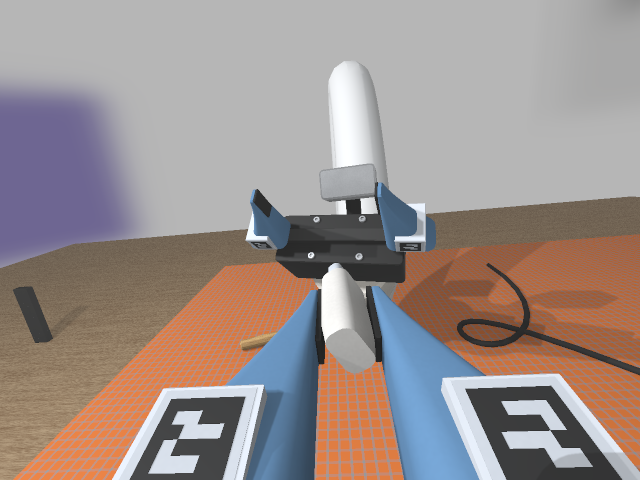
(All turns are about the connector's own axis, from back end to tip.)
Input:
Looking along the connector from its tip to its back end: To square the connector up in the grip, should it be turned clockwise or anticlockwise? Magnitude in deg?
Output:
anticlockwise, 30°
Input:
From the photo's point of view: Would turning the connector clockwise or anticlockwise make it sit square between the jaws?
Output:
clockwise
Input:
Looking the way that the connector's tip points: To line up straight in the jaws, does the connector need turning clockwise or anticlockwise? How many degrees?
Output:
clockwise, 30°
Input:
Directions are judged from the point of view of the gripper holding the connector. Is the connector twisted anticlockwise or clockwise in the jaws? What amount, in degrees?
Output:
anticlockwise, 30°
